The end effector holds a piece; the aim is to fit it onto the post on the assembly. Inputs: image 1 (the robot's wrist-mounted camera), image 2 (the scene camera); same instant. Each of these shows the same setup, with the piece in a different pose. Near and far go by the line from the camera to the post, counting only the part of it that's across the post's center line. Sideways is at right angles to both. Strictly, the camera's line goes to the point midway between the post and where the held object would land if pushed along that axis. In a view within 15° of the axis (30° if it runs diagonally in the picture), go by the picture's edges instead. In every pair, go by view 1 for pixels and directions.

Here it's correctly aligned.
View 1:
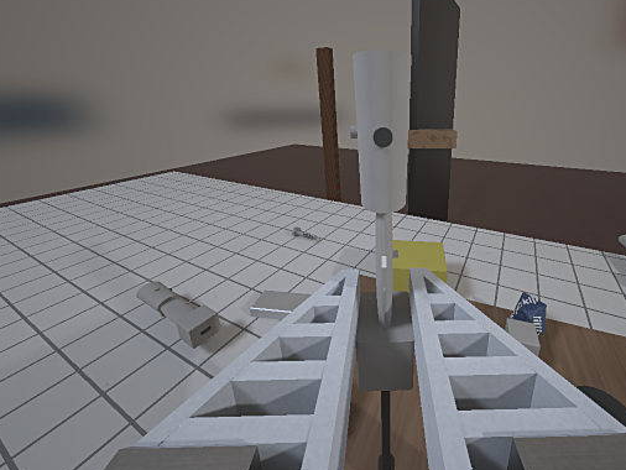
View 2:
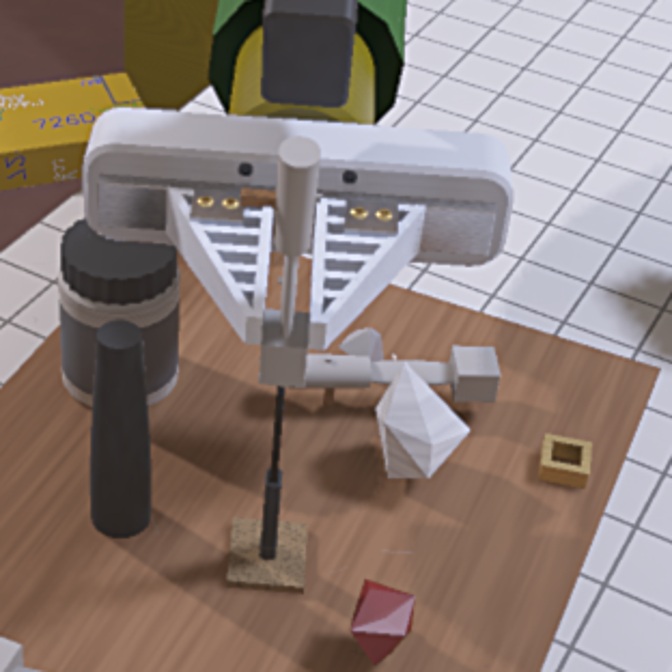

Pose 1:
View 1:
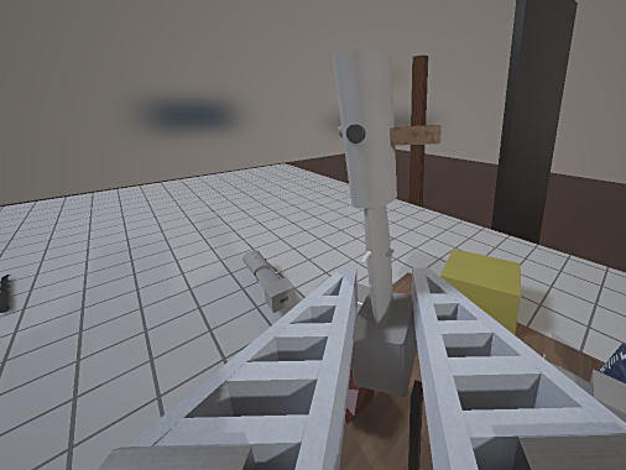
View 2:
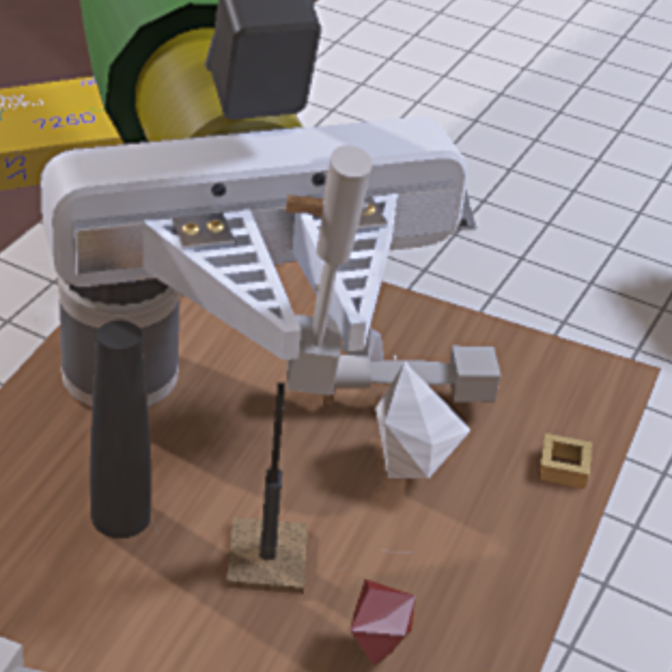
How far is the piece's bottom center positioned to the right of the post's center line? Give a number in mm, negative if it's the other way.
-8.1

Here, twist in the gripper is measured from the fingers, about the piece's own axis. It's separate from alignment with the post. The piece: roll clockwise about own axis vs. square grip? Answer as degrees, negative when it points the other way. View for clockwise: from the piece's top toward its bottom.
17

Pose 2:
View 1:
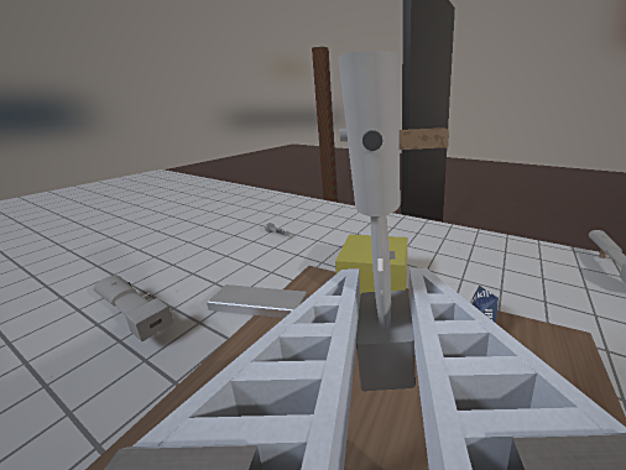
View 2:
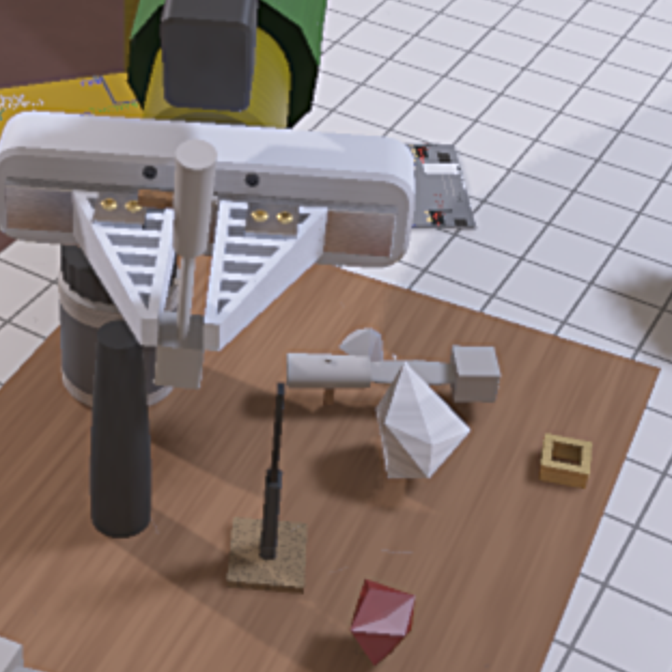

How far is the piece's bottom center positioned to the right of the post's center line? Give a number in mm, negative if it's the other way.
31.0

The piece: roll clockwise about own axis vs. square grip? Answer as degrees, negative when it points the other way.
-1

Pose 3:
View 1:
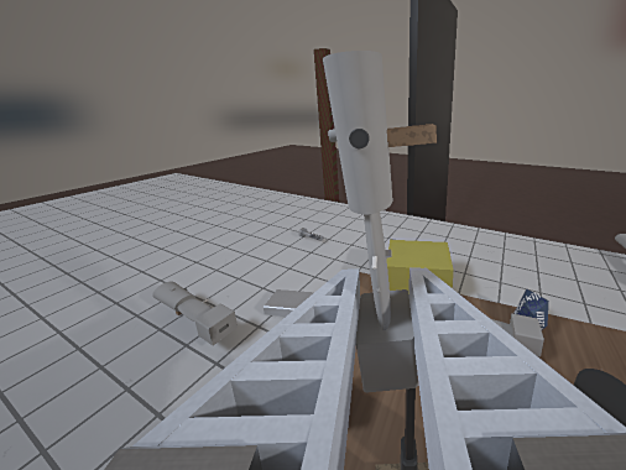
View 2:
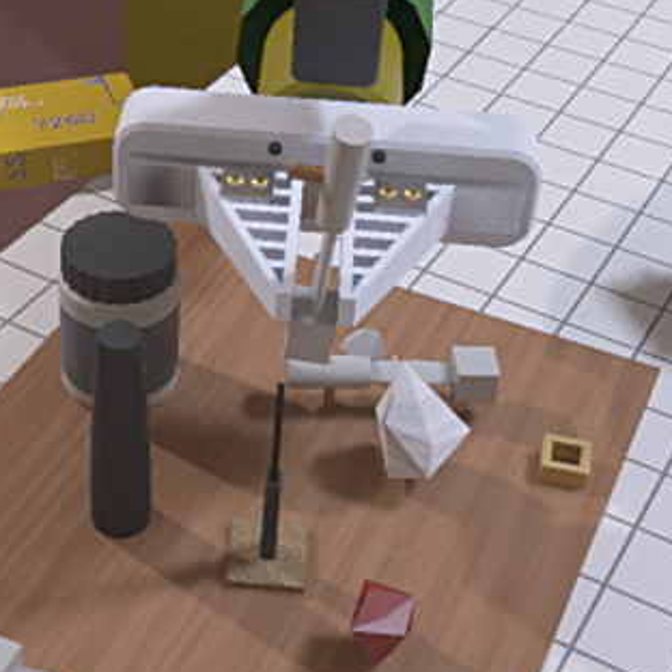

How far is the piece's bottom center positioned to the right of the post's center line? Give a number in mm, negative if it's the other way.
-6.4

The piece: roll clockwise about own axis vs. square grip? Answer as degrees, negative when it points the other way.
0

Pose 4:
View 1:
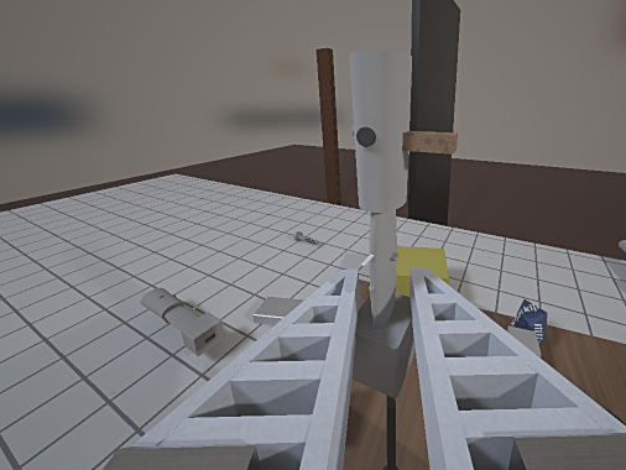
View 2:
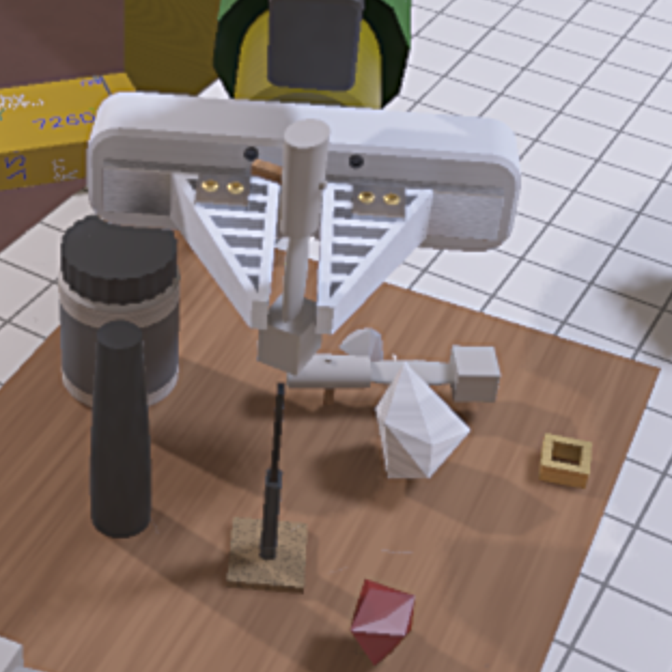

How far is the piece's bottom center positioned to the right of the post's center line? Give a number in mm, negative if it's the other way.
-1.6

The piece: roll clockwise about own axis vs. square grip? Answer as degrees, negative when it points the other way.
25

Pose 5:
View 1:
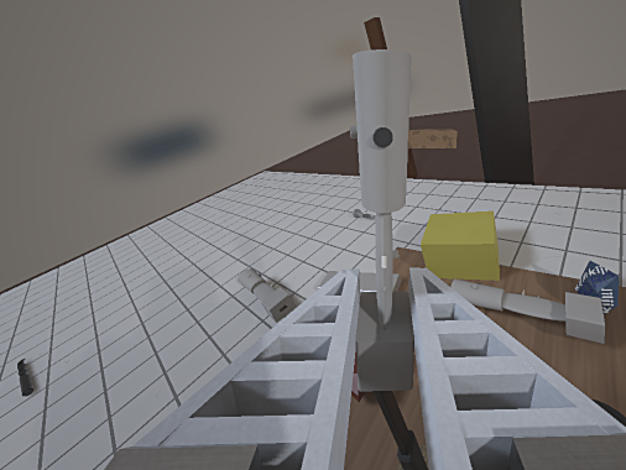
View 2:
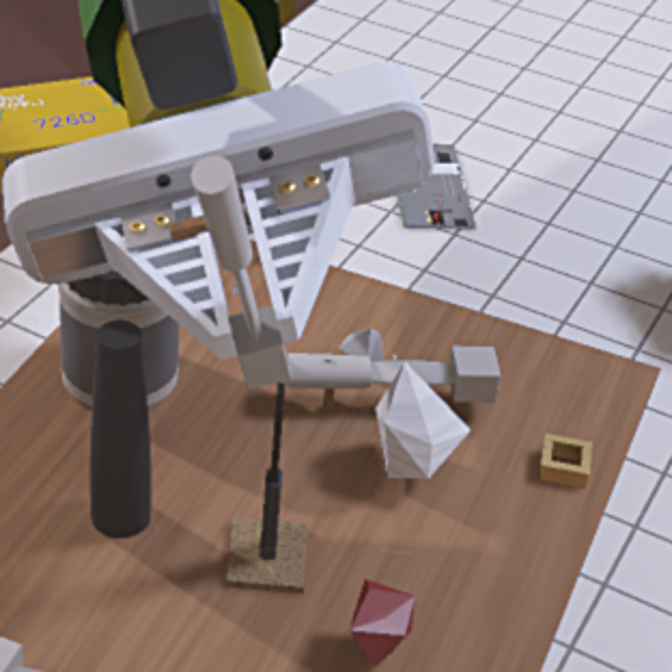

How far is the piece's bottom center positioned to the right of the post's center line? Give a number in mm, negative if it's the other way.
4.0

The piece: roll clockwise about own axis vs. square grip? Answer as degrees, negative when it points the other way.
0
